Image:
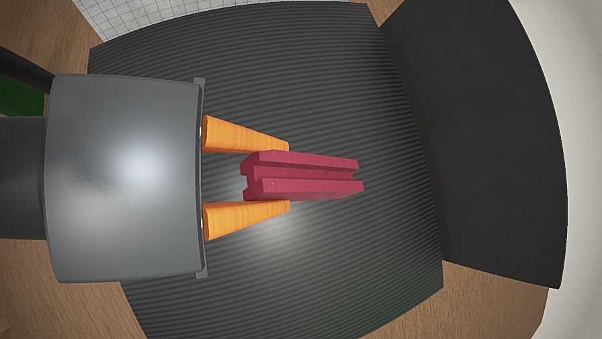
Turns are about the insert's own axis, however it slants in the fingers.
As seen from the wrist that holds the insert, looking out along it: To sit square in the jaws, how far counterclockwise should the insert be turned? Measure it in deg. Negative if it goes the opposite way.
-18
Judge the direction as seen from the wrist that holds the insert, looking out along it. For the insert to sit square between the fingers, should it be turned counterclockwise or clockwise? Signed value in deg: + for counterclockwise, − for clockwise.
-18
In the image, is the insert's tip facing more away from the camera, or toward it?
Away
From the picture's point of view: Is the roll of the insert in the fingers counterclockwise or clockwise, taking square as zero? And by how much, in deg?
Counterclockwise, 18°
